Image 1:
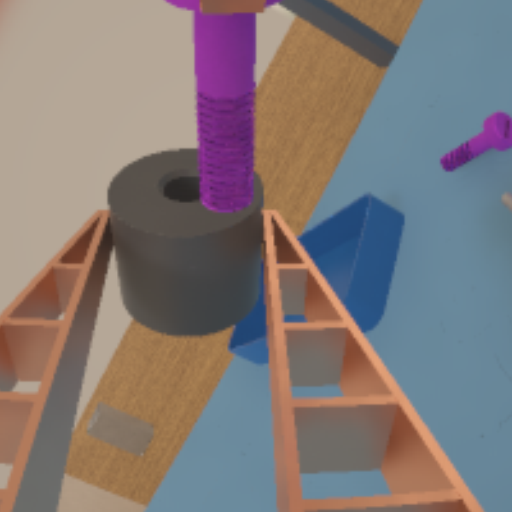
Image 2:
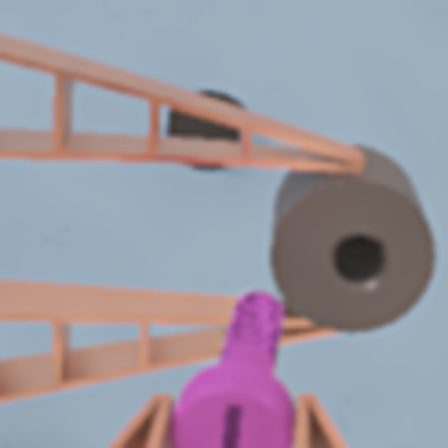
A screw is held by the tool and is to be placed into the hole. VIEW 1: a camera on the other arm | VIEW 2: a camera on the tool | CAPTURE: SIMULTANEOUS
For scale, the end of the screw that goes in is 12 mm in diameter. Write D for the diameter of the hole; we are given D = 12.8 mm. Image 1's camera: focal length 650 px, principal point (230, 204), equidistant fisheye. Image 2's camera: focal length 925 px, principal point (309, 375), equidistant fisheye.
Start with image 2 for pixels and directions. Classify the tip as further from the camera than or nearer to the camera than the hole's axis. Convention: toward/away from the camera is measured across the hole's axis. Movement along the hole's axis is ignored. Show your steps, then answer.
Image 2: tip at (258, 312), hole at (359, 262)
Image 1: tip at (226, 197), hole at (187, 184)
Let g be the gap along the axis, d the offset away from image 2's camera, and s the offset to the right in image 2
s ≈ -24.3 mm
In image 2 it looks 7.9 mm out along the axis: 0.38 g + 0.92 d + 0.13 s = 7.9
In image 1 it looks -3.1 mm out along the axis: 0.83 g + 0.03 d + 0.55 s = -3.1
Solving: g = 12.1 mm, d = 7.0 mm
=> Further

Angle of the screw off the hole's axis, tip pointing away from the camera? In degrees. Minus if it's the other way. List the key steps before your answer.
If it were straight, the screw would be seen about 25° from end-on
It's seen about 25° from end-on
Its tail end leans 25 - 25 = 0°
=> 0

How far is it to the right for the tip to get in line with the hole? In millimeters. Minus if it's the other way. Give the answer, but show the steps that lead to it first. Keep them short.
Tip at (258, 312), hole at (359, 262)
Gap along the axis ≈ 12.0 mm
Pushed straight in, it lands at (260, 291)
Its miss has a component of 99.8 px to the left
Scale that way ≈ 4.11 px/mm
Offset = 99.8 / 4.11 = 24.3 mm
=> 24.3

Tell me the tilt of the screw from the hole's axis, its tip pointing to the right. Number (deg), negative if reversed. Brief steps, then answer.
Tip at (258, 312)
50 mm back along its center line: (234, 422)
If it were straight, that would be at (249, 425)
The difference has a component of 13.9 px to the left
At about 5.35 px/mm, that's 13.9 / 5.35 = 2.6 mm
Its tail end leans asin(2.6 / 50) = 3° that way, so its tip points to the right
=> 3
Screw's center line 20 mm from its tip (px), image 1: (225, 118)
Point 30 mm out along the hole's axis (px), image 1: (183, 78)
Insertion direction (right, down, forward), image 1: [0.00, 0.82, 0.58]
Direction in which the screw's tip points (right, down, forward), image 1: [0.01, 0.78, 0.62]
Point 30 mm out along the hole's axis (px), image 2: (368, 314)
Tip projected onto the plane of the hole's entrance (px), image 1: (227, 239)
